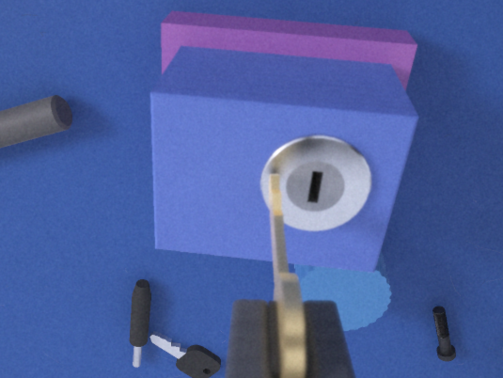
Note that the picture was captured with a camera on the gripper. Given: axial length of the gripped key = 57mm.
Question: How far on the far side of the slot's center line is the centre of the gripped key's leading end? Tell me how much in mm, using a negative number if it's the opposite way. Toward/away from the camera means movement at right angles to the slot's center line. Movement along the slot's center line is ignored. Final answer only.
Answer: -3.5
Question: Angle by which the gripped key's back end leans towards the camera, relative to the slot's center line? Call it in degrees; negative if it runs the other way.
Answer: -11
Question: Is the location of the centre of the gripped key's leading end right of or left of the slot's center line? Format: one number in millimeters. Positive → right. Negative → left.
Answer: -10.0
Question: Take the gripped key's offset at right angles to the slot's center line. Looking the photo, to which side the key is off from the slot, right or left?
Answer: Left
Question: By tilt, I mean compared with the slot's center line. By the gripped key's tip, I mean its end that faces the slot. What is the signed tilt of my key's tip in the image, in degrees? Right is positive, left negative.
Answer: -4°
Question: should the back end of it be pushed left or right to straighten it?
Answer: left
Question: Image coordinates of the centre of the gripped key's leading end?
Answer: (273, 177)
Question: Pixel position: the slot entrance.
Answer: (315, 187)
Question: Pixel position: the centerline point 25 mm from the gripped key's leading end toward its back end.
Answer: (279, 255)
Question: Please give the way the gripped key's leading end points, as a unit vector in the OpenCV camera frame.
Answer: [0.01, -0.71, 0.70]
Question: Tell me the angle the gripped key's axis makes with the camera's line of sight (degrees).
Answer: 40
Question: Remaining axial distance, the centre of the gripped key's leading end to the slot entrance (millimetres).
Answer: 1.4 mm
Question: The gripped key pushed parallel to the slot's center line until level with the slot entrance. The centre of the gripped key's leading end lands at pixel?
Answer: (273, 175)
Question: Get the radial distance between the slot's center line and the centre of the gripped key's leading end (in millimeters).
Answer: 10.6
